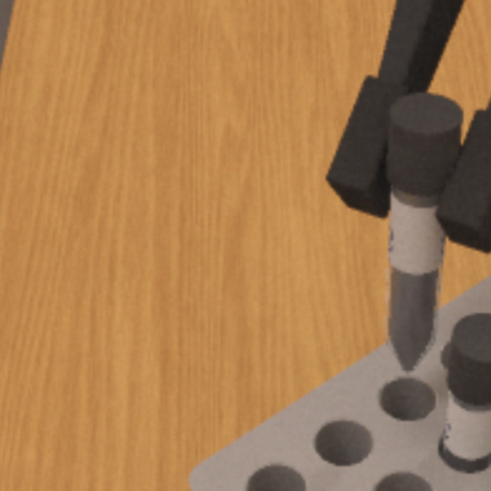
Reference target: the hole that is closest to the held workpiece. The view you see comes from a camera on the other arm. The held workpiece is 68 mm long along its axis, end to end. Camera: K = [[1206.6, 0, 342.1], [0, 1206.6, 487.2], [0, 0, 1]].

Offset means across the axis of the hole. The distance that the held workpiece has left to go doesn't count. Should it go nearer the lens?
No
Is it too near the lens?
Yes
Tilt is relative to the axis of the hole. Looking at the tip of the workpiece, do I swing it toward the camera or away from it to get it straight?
Away
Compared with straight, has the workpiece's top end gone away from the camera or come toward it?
Away
